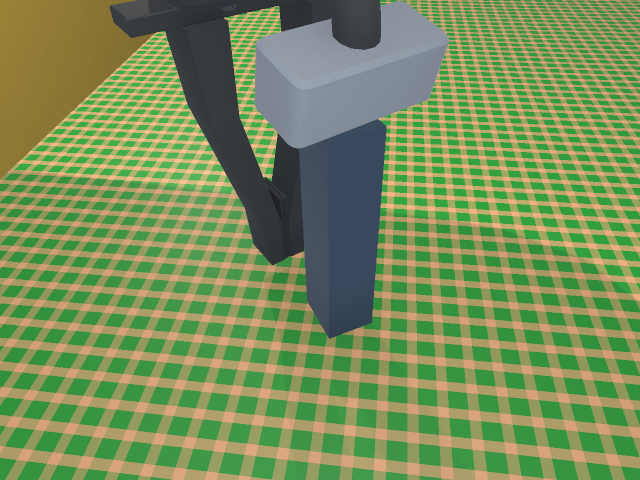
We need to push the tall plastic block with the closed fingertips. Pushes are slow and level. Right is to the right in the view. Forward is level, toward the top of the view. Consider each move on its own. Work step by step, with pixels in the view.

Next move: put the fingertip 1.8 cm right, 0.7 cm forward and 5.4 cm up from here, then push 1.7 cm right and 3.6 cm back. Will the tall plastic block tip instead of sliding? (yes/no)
Center of mass: [339, 230]
Path: [310, 148] to [349, 194]
The push is 6.6 cm up, and the edge of the base is 1.4 cm past the center of mass.
Tipping takes table friction over about 0.2, and most tables have more.
Answer: yes

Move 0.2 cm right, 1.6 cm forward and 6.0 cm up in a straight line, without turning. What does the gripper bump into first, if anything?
Path of the gripper's tip: [278, 247] to [276, 129]
Height above the table: 1.2 cm to 7.1 cm
Nothing is in the way.
Answer: Nothing
